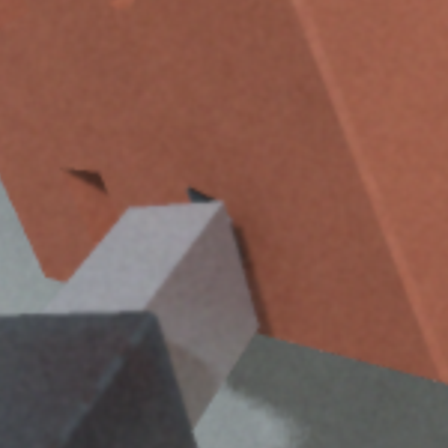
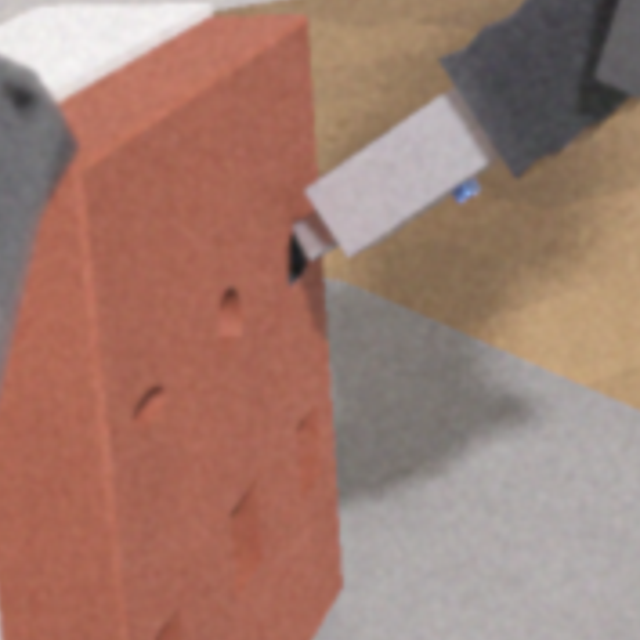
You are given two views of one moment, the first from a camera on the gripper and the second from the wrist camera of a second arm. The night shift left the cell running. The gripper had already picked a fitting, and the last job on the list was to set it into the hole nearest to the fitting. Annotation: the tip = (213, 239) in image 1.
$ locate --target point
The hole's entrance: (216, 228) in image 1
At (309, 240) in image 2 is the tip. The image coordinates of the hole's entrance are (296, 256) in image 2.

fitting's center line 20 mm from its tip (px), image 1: (141, 339)
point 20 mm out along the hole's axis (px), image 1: (66, 318)
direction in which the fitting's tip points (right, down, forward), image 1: [0.48, -0.49, 0.73]
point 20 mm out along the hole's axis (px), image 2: (437, 258)
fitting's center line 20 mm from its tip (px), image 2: (424, 162)
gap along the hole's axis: 2 mm
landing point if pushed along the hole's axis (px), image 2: (295, 240)
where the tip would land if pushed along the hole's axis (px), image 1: (227, 231)
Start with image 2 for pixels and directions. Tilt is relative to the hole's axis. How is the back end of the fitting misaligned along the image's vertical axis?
Tilted up
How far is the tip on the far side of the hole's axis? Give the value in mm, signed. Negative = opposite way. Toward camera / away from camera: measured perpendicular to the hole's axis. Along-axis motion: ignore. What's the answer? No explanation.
0
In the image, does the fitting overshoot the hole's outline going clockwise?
Yes.
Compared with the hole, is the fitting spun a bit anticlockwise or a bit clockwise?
clockwise
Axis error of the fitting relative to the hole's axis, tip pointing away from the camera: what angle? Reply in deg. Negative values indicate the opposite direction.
7
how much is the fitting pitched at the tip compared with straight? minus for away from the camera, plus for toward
-7°
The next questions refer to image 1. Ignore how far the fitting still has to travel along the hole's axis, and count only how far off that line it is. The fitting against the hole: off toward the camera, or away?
toward the camera
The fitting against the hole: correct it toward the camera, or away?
away
